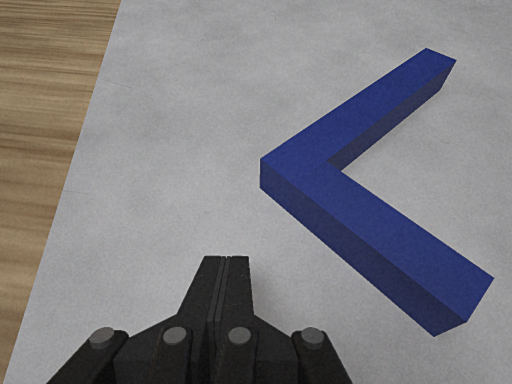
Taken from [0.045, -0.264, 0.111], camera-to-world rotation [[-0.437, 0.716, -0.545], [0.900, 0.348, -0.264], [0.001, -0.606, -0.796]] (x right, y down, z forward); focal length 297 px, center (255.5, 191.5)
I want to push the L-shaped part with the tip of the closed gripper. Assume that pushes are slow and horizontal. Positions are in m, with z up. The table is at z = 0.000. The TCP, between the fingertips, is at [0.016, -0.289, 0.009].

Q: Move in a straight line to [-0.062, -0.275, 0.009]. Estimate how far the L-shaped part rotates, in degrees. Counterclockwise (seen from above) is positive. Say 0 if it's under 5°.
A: -9

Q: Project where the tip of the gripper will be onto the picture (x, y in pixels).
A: [331, 153]

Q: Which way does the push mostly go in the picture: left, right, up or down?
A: up

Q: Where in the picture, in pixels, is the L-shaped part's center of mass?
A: [369, 149]
